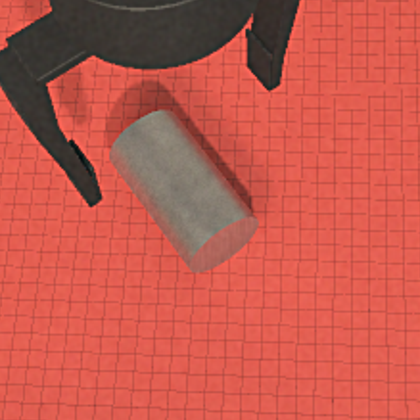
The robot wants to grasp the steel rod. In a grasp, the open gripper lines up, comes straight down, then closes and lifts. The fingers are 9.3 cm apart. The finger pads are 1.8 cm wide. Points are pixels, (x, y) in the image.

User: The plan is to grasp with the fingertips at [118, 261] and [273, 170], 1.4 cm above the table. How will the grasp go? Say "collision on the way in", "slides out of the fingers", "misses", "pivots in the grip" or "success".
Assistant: success
